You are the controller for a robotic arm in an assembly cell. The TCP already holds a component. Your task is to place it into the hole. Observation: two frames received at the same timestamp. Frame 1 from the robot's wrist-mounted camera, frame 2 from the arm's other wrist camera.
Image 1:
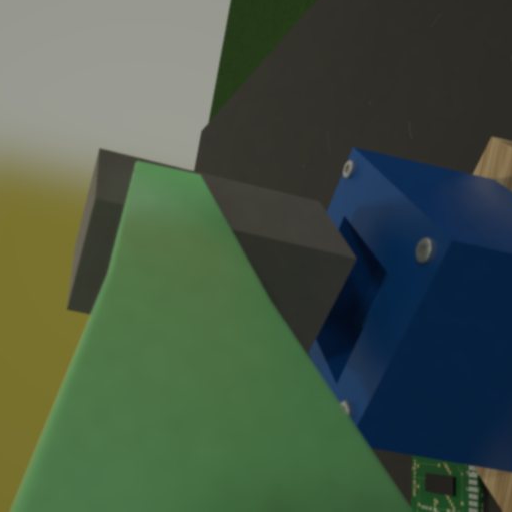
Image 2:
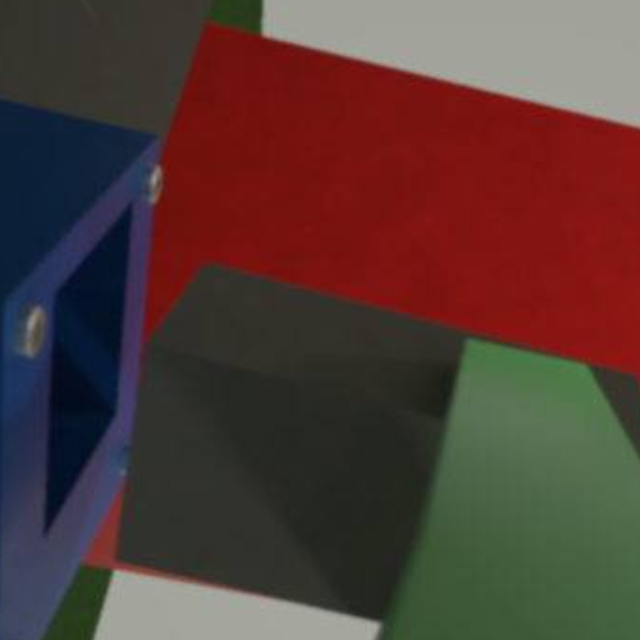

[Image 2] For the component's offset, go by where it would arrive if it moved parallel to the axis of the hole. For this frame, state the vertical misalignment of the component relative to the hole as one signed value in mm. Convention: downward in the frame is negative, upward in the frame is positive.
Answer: -3.5 mm

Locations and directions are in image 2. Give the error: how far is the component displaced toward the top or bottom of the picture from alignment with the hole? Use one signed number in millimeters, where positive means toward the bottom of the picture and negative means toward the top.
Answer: +3.5 mm

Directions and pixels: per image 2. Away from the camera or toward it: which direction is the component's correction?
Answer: Toward the camera.

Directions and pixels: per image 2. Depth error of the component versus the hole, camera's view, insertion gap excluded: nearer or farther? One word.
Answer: farther

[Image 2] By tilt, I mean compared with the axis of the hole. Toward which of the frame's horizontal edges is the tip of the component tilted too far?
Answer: Toward the top edge

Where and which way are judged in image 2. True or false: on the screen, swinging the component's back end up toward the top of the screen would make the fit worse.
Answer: False

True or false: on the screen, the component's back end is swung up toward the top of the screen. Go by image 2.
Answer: False
